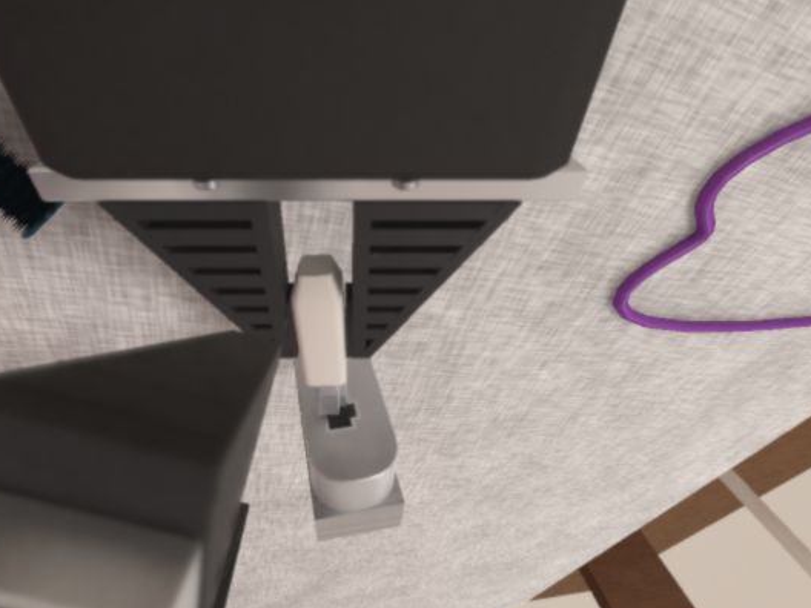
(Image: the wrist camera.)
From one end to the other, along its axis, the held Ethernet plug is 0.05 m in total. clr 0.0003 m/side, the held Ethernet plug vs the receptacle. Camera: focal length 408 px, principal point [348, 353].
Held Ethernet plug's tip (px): [329, 400]
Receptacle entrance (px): [337, 412]
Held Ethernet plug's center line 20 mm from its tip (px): [324, 355]
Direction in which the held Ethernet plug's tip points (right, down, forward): [0.03, 0.72, 0.69]
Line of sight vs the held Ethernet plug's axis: 39.8°
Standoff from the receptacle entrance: 1.5 mm
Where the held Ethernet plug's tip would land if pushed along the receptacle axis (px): [329, 403]
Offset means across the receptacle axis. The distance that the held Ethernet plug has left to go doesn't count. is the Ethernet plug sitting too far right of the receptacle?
no
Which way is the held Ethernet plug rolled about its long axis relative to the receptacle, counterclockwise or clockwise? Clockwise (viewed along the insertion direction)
Clockwise
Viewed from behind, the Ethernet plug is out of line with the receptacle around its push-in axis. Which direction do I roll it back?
Counterclockwise
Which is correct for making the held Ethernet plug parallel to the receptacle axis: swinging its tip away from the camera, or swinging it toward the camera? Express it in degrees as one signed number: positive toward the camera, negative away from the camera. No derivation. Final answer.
-0.4
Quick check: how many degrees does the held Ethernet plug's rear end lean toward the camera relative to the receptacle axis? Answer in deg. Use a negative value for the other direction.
-0.4
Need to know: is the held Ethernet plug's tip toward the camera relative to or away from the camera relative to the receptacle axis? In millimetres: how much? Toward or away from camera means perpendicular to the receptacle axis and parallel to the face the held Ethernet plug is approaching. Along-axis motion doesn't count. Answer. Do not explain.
Away, 3.7 mm
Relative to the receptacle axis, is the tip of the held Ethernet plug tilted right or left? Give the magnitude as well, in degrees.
Right, 1.9°
